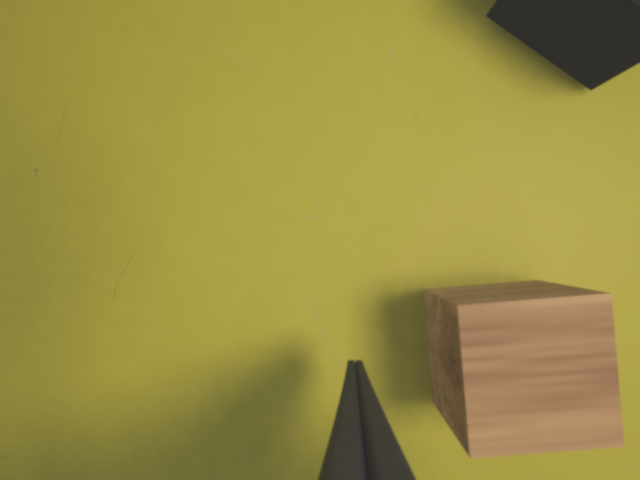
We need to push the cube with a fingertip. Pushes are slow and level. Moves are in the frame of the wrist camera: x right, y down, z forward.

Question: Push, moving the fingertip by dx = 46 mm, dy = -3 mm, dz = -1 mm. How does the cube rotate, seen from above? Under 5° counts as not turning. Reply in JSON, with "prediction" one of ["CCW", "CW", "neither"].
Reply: {"prediction": "neither"}

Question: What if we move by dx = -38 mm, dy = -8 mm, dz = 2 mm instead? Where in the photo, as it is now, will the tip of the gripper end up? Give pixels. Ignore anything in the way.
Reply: (241, 352)

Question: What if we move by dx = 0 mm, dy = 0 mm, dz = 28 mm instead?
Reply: (348, 355)

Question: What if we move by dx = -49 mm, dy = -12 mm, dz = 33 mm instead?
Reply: (228, 322)

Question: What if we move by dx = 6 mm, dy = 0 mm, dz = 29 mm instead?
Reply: (362, 354)
